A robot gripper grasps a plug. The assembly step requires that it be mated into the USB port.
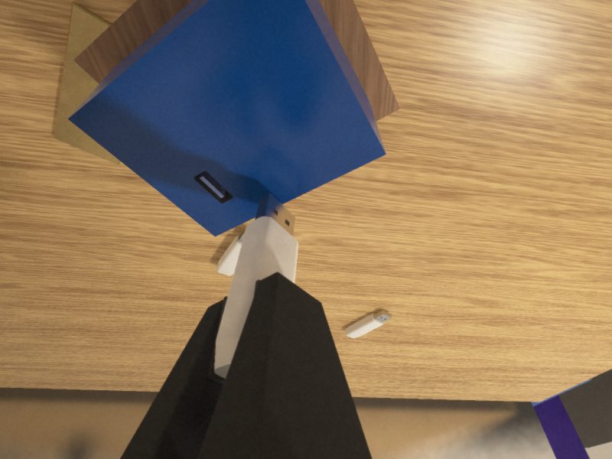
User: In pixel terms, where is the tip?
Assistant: [278, 208]

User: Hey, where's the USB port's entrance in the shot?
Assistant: [213, 187]

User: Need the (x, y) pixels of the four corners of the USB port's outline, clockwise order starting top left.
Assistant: [192, 177], [205, 170], [234, 197], [221, 204]

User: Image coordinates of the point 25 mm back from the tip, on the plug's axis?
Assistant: [266, 271]

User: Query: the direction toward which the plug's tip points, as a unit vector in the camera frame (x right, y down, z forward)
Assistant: [0.06, -0.69, 0.72]

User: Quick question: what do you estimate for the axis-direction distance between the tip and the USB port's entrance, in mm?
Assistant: 4.9 mm

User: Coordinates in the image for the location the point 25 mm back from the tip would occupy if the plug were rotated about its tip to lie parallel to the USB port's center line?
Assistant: [274, 274]

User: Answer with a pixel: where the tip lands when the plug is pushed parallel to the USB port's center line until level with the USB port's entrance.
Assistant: [278, 197]

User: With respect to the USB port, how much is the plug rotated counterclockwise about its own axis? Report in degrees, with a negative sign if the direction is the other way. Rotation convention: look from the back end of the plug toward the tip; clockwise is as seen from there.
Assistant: 7

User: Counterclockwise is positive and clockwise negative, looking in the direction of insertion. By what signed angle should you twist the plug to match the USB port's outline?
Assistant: -7°

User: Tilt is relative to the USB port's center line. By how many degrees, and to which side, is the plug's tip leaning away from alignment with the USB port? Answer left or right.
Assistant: 5 degrees, right
